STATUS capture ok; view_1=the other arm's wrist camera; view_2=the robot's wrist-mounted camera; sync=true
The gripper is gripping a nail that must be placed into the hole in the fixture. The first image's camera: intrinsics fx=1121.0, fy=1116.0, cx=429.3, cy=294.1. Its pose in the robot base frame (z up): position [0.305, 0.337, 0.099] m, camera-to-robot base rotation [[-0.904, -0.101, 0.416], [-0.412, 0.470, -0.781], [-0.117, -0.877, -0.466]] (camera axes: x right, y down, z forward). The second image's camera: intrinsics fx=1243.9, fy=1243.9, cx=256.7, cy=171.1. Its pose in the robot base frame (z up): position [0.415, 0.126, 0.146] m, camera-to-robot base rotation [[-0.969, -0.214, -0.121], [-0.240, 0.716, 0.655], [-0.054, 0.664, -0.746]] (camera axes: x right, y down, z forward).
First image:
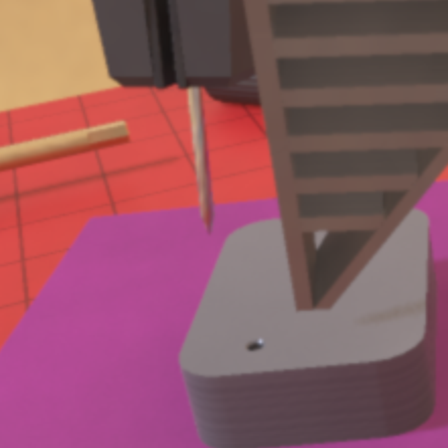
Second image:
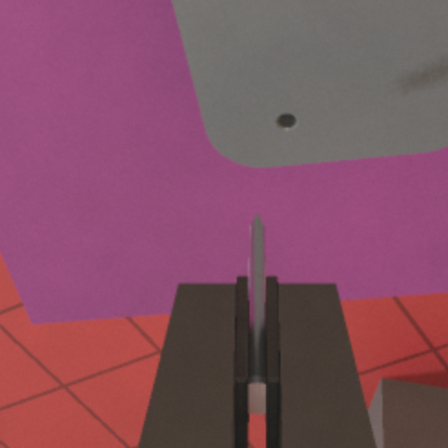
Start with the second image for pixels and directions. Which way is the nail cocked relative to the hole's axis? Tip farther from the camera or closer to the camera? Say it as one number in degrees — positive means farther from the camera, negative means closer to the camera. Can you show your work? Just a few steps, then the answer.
Tip at (257, 214)
30 mm back along its center line: (257, 383)
If it were straight, that would be at (241, 418)
The difference has a component of 31.8 px closer to the camera
At about 6.19 px/mm, that's 31.8 / 6.19 = 5.1 mm
Its rear end leans asin(5.1 / 30) = 10° that way, so its tip points farther from the camera
Final answer: 10

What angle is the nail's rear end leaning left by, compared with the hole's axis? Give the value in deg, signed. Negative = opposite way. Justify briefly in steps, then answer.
Tip at (257, 214)
30 mm back along its center line: (257, 383)
If it were straight, that would be at (241, 418)
The difference has a component of 13.7 px right
At about 9.95 px/mm, that's 13.7 / 9.95 = 1.4 mm
Its rear end leans asin(1.4 / 30) = 3° that way, so its tip points left
Final answer: -3
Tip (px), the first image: (209, 235)
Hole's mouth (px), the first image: (255, 345)
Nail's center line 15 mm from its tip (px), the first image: (198, 125)
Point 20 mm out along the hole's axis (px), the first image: (226, 218)
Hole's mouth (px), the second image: (287, 122)
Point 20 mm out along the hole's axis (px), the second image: (281, 229)
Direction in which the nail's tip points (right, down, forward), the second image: [0.00, -0.53, 0.85]
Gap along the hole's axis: 17.6 mm
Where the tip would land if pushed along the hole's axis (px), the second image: (264, 121)
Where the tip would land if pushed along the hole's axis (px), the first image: (235, 345)

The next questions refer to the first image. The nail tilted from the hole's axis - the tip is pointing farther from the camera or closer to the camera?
Closer

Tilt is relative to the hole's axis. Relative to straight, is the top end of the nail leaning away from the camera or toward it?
It leans 8 degrees away from the camera.
